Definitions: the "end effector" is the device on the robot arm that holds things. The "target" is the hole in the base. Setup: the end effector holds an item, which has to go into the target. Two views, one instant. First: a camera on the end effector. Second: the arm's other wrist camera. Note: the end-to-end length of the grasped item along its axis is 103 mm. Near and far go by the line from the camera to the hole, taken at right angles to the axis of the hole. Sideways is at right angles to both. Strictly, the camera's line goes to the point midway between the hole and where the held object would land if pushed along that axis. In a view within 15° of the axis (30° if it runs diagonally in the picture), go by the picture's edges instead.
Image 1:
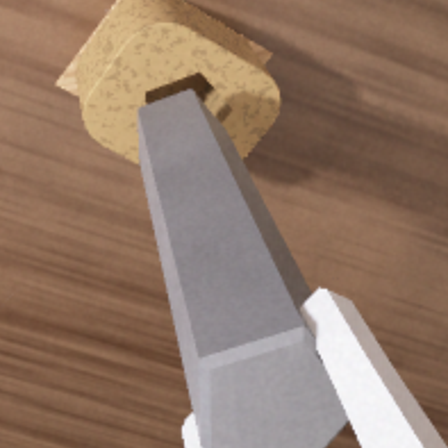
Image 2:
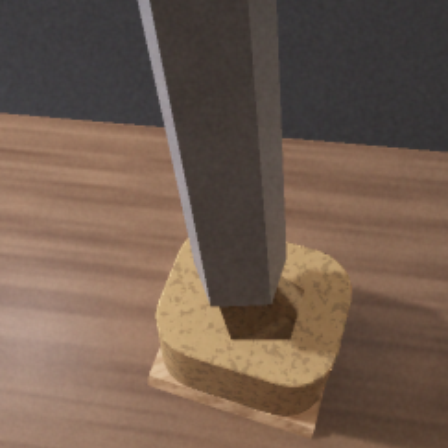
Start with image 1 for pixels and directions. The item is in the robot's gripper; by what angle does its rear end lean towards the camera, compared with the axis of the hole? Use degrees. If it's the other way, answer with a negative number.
10
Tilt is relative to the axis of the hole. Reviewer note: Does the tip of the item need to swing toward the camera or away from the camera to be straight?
The tip needs to swing 10° toward the camera.
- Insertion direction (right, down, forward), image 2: [0.04, 0.52, 0.85]
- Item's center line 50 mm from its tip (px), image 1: [210, 223]
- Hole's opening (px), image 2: [259, 303]
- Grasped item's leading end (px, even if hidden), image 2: [240, 275]
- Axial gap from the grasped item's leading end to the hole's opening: 13.3 mm
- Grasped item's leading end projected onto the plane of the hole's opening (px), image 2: [238, 299]
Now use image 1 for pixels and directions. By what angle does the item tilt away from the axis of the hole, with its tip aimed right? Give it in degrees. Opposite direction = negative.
0
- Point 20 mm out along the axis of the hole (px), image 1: [201, 152]
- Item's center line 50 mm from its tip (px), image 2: [220, 120]
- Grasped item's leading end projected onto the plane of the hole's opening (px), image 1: [167, 106]
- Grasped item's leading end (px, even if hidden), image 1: [177, 131]
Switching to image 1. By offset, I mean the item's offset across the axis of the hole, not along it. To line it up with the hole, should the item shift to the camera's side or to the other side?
the other side
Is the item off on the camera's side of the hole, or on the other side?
the camera's side
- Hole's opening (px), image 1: [185, 113]
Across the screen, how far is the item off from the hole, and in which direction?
3.6 mm to the left
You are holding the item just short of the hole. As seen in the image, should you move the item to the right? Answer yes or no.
Yes
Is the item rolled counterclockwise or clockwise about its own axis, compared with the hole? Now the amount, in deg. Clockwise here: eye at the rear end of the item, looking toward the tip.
0°
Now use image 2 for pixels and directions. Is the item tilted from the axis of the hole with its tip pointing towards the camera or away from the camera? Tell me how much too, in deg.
Towards, 7°
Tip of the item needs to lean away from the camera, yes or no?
Yes
